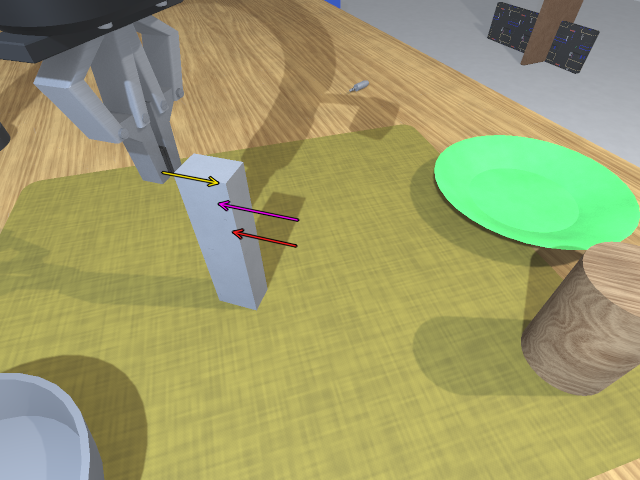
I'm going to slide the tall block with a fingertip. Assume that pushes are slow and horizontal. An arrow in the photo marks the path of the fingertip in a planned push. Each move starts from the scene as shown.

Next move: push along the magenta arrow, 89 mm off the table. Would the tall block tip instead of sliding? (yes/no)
yes

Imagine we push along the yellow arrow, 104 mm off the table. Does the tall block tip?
Yes.
